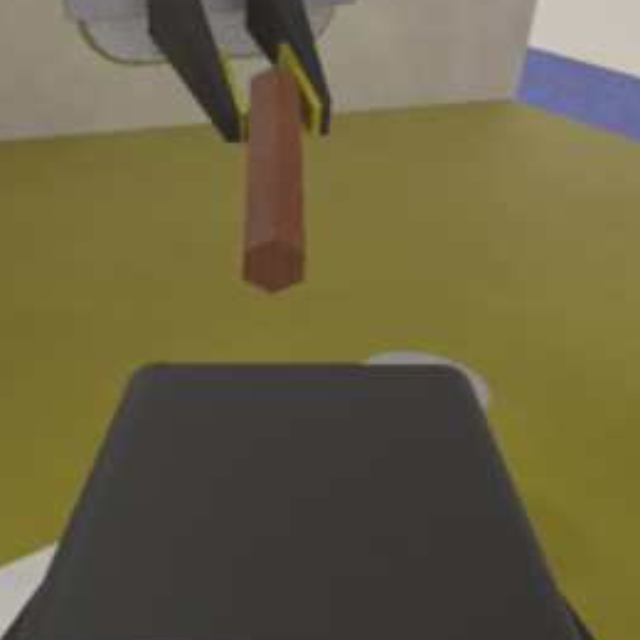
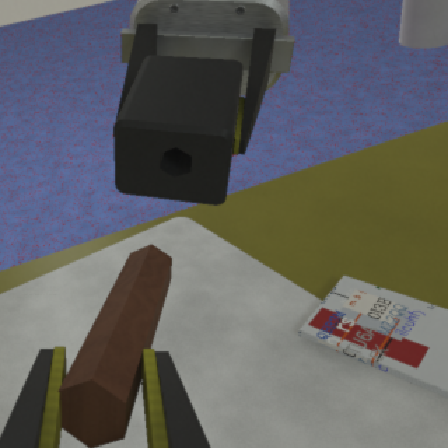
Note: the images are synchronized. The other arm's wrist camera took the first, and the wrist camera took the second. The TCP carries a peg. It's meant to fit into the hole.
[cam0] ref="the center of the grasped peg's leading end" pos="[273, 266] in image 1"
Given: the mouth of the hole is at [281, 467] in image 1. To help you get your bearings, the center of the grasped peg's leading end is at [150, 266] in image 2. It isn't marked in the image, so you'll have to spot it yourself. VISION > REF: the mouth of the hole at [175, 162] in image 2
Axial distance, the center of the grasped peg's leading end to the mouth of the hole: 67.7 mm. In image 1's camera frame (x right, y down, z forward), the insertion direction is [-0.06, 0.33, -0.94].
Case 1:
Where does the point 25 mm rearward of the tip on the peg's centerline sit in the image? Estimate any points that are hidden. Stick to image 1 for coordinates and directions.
[274, 194]
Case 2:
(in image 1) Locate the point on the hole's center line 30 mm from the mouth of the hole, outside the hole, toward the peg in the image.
[284, 384]
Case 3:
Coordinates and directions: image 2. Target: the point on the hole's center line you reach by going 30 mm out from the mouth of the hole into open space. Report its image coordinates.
[162, 210]
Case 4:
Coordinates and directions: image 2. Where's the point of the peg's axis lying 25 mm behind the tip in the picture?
[135, 303]
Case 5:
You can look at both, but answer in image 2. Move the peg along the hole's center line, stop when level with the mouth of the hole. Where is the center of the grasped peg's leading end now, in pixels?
[183, 142]
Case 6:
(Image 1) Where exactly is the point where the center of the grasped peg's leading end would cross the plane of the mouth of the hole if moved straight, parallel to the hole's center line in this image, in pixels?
[260, 403]
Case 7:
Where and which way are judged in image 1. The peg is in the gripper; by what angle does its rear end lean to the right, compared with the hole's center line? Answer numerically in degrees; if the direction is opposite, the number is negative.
-2
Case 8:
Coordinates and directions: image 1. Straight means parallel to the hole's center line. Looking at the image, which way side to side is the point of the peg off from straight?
Right
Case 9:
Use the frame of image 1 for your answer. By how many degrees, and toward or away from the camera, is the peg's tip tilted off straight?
23 degrees, away from the camera.
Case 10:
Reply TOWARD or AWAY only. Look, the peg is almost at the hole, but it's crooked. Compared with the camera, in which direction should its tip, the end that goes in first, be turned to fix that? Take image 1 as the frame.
TOWARD
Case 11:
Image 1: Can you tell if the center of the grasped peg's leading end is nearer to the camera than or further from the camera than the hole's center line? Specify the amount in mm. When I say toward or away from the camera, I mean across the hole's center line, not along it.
9 mm nearer
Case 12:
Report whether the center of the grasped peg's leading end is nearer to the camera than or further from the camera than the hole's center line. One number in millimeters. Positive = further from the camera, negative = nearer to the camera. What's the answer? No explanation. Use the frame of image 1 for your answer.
-9
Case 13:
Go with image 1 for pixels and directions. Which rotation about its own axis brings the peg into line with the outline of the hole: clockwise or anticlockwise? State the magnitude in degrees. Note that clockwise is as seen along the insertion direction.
2° clockwise
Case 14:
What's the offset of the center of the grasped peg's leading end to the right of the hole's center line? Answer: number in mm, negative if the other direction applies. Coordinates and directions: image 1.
-3
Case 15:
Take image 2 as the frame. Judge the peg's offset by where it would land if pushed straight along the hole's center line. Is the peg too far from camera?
No
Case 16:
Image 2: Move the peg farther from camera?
Yes
